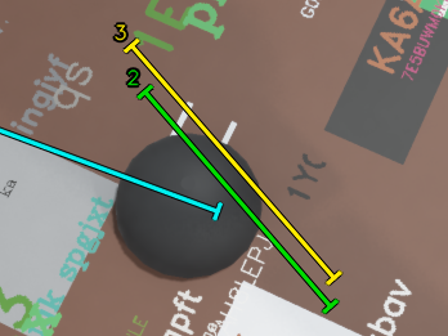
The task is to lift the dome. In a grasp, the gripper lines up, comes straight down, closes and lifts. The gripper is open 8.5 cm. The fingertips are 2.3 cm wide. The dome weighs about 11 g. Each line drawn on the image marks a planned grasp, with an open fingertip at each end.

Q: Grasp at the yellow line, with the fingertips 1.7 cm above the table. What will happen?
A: It slips out of the fingers as they lift.
